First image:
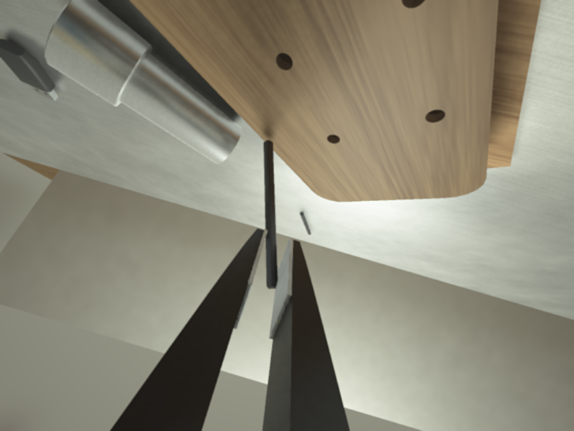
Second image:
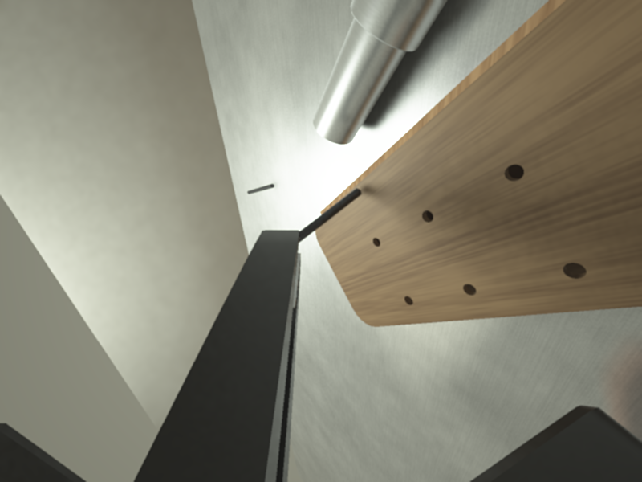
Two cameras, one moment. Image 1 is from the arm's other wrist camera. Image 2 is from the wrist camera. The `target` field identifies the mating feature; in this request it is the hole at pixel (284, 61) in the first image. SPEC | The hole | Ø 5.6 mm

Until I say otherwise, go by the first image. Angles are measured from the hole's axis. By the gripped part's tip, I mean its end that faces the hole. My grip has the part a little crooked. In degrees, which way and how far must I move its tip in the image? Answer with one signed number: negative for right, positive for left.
-18.7°

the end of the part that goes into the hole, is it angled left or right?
left

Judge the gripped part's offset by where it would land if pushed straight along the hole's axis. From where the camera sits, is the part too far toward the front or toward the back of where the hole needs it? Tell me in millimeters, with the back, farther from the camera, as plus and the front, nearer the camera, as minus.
+39.7 mm

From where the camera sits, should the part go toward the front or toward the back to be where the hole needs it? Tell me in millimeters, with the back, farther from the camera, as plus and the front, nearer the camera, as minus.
-39.7 mm

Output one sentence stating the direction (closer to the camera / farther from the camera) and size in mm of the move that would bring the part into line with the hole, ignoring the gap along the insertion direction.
Move it 39.7 mm closer to the camera.
